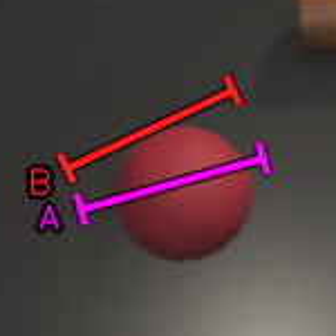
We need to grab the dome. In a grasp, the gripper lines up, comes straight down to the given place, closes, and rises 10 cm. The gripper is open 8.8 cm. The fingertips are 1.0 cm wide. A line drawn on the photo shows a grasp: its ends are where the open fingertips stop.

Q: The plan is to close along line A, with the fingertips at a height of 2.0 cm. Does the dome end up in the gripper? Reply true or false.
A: false
